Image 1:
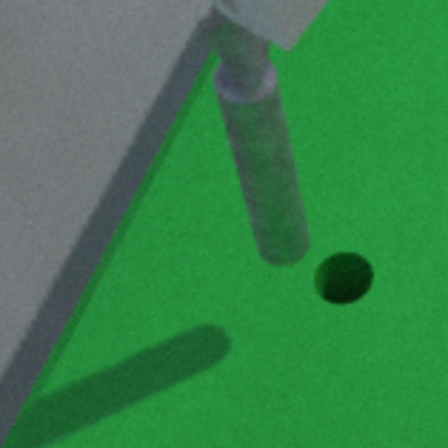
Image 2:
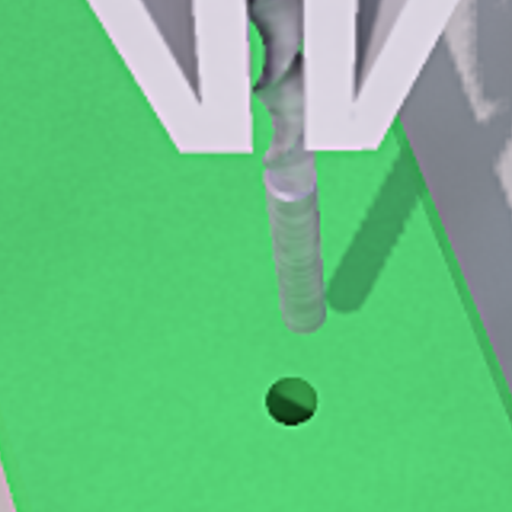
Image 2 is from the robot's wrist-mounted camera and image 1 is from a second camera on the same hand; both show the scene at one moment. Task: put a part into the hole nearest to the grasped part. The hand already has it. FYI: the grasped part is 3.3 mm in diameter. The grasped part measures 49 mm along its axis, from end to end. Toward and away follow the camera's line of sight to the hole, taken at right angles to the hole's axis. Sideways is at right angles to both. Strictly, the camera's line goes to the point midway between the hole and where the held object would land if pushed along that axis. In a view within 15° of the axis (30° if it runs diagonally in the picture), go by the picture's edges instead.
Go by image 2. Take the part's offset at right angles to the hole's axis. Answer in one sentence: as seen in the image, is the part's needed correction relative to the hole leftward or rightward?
Its needed correction is leftward.
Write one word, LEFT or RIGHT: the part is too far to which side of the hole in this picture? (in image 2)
RIGHT
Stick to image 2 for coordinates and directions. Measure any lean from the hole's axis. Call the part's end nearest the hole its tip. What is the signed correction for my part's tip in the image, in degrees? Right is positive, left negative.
-2°
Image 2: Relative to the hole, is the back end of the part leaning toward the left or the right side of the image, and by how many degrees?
Toward the left side, 2 degrees
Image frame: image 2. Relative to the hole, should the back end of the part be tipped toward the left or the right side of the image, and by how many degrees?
Toward the right side, 2 degrees
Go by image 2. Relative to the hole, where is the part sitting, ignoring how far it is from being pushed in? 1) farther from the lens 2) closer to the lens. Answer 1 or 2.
1
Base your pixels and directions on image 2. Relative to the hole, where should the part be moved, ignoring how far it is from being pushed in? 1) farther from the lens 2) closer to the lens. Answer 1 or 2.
2
